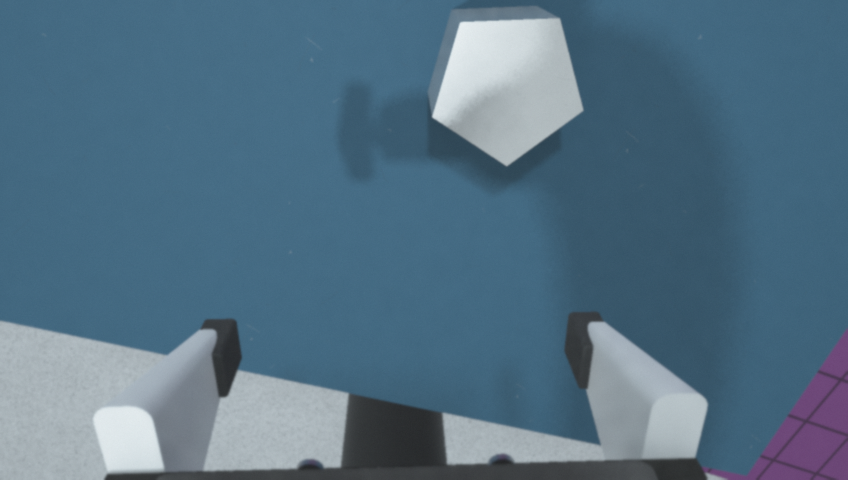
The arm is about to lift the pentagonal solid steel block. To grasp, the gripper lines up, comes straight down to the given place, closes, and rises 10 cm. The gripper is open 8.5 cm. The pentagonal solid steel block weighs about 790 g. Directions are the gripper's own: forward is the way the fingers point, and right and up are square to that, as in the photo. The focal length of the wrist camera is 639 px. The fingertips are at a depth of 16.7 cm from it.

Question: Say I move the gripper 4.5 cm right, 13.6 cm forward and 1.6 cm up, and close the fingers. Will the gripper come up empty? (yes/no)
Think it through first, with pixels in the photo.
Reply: Open fingertips: (407, 130) and (597, 128)
Their height above the table: 1.4 cm
Way in: clear.
The fingers overlap it by 3.0 cm from their tips.
They meet a corner or a slope.
That's too steep for friction to hold.
Answer: yes

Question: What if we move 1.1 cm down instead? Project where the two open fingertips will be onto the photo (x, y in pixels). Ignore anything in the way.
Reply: (245, 373) and (561, 366)

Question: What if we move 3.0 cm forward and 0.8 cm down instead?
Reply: (262, 304) and (539, 299)

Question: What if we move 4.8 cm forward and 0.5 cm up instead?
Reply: (270, 240) and (532, 236)

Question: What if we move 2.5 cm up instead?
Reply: (227, 253) and (575, 248)
